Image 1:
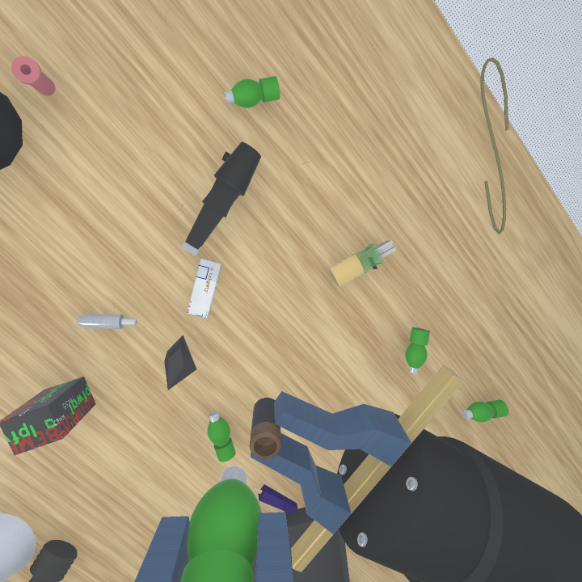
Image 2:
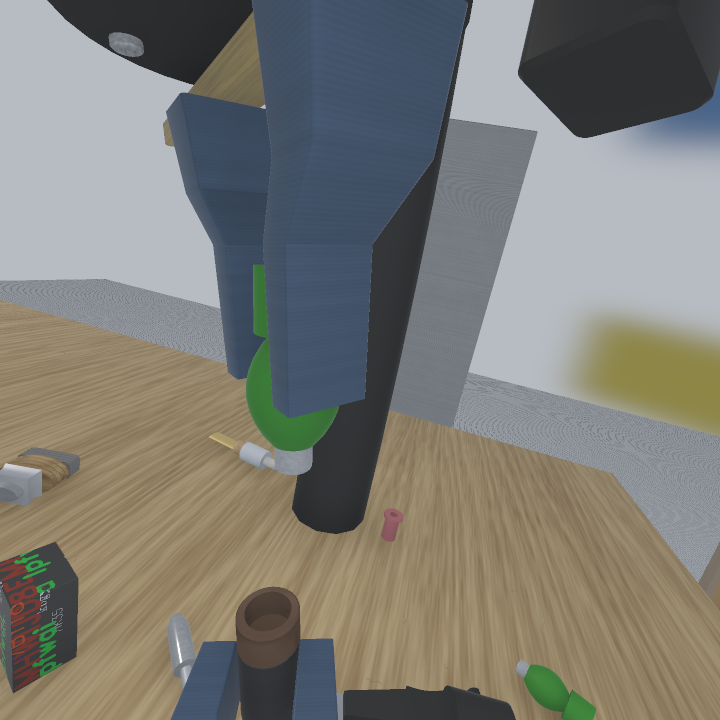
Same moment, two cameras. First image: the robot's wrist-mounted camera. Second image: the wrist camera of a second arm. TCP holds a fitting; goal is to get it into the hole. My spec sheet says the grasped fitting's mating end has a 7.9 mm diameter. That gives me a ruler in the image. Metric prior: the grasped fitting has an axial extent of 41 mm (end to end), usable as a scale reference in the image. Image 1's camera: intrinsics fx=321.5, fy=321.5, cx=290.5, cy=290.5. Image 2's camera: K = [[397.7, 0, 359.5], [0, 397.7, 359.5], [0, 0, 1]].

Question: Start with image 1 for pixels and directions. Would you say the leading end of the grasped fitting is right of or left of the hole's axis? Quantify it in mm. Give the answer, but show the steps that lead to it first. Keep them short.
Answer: Tip at (234, 476), hole at (265, 446)
Gap along the axis ≈ 24.1 mm
Pushed straight in, it lands at (241, 425)
Its miss has a component of 25.2 px left
Scale that way ≈ 2.61 px/mm
Offset = 25.2 / 2.61 = 9.7 mm
=> 9.7 mm left
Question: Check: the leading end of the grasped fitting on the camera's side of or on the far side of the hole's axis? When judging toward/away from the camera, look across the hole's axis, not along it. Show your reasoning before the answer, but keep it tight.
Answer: Image 1: tip at (234, 476), hole at (265, 446)
Image 2: tip at (293, 465), hole at (268, 610)
Let g be the gap along the axis, d the offset away from image 1's camera, and s the offset to the right in image 1
s ≈ -9.7 mm
In image 1 it looks 8.4 mm out along the axis: 0.65 g + 0.76 d + 0.04 s = 8.4
In image 2 it looks 25.2 mm out along the axis: 0.69 g - 0.19 d - 0.69 s = 25.2
Solving: g = 24.3 mm, d = -9.2 mm
=> Camera's side
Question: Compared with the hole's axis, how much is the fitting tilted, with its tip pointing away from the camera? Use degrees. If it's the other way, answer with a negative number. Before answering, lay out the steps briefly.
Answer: Tip at (234, 476)
20 mm back along its center line: (224, 540)
If it were straight, that would be at (224, 542)
The difference has a component of 1.8 px towards the camera
At about 3.12 px/mm, that's 1.8 / 3.12 = 0.6 mm
Its tail end leans asin(0.6 / 20) = 2° that way, so its tip points away from the camera
=> 2
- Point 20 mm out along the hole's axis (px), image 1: (263, 490)
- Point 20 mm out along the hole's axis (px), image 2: (265, 521)
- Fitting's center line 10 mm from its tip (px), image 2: (294, 421)
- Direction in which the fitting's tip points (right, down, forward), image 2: [-0.06, 0.97, 0.24]
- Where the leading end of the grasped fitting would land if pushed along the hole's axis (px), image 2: (294, 561)
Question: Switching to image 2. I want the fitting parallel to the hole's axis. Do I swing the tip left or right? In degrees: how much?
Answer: 2° right
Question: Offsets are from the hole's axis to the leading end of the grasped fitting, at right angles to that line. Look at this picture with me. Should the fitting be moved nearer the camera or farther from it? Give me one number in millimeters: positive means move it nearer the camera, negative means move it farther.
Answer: +12.0 mm
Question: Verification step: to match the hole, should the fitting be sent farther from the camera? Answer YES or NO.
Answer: NO
